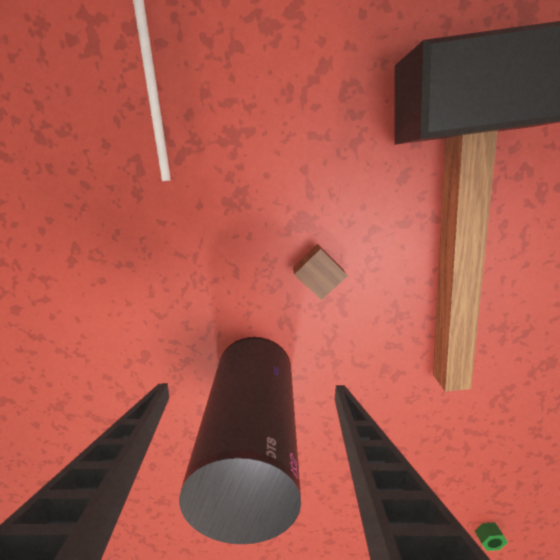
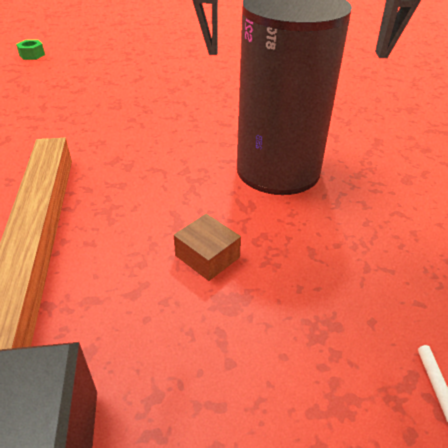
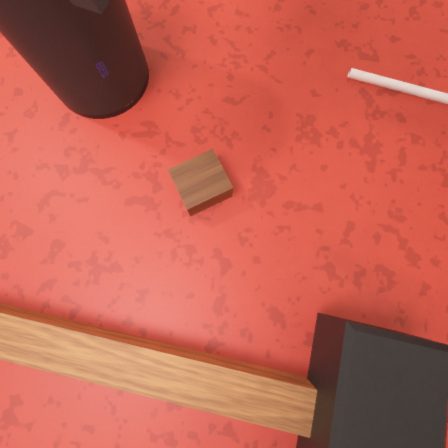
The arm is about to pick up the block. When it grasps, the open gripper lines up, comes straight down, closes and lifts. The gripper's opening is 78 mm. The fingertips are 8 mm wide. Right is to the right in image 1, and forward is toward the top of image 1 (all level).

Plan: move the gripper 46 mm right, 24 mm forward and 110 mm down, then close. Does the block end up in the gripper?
Yes.
